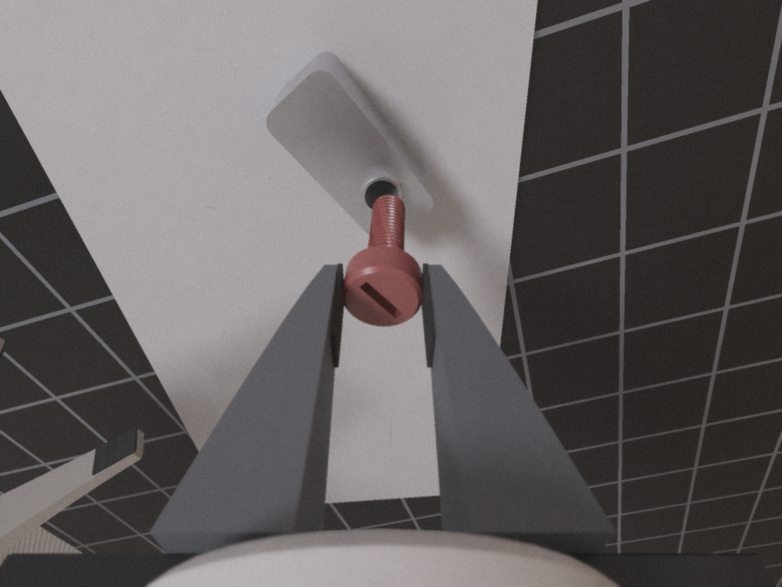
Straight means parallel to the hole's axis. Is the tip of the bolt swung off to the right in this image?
Yes.
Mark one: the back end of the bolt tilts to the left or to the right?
left
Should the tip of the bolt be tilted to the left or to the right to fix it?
The tip should be tilted to the left.
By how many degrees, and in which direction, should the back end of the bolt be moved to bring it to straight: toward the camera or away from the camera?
3°, toward the camera
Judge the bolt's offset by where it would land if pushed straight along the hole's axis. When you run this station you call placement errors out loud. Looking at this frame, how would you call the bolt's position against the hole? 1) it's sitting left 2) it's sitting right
2
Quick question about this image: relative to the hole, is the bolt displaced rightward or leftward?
It's displaced rightward.
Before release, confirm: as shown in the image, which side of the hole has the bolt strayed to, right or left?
Right
